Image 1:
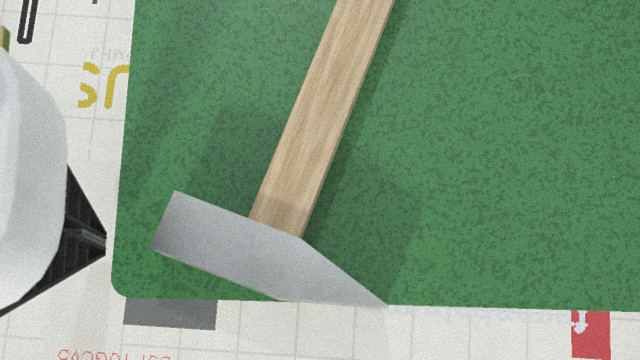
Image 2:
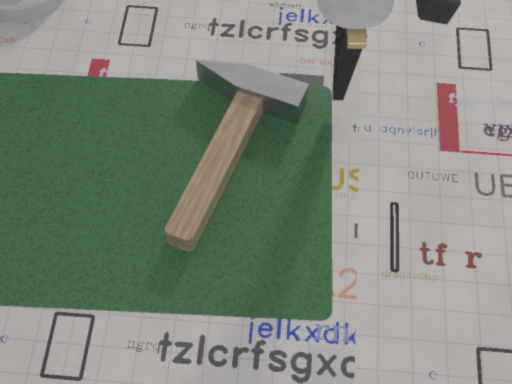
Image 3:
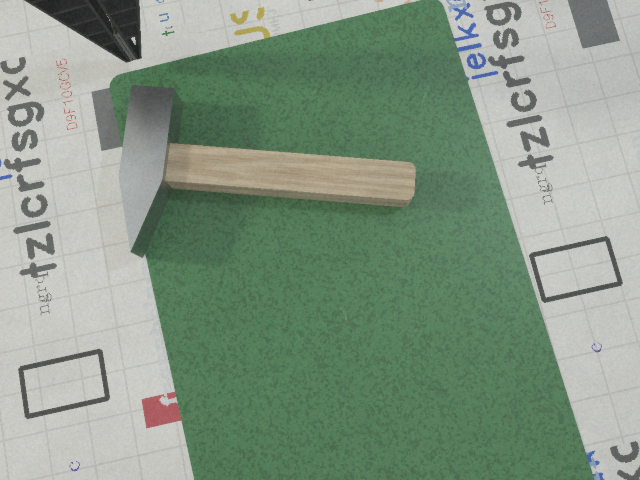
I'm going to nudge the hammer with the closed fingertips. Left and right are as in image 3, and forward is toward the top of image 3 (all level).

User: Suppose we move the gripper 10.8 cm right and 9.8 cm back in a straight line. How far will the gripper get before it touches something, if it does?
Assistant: About 3.0 cm
